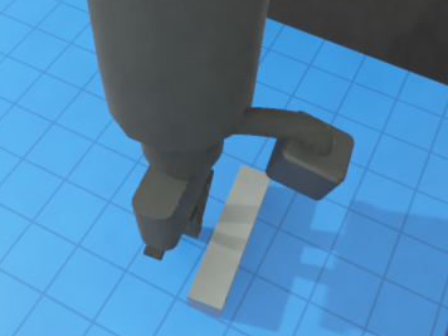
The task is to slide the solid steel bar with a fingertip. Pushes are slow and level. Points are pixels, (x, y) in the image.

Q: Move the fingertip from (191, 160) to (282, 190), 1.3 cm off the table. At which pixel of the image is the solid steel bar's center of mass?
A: (231, 238)

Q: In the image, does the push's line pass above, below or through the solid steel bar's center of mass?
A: Above it

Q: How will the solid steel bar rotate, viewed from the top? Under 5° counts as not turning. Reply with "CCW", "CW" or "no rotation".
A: CW
